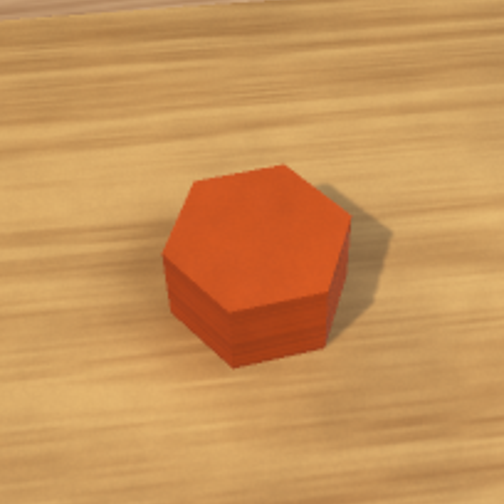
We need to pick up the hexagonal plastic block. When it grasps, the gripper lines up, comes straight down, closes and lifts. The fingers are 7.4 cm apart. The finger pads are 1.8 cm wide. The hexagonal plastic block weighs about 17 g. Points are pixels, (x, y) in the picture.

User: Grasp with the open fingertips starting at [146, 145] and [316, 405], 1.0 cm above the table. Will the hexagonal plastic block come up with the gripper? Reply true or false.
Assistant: true
